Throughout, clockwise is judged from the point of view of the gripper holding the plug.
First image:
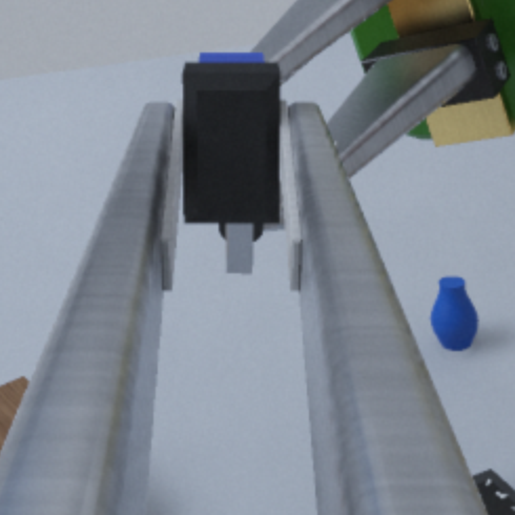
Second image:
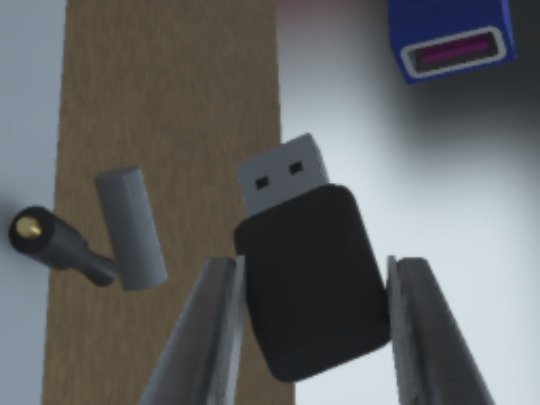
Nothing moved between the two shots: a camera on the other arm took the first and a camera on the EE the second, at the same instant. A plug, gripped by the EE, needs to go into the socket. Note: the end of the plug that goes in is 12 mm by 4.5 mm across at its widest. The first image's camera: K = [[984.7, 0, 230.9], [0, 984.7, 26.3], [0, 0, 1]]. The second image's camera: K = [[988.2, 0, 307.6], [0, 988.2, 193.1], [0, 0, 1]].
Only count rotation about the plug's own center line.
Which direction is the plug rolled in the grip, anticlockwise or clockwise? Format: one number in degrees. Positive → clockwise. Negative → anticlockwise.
-22

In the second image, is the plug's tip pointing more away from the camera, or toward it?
away
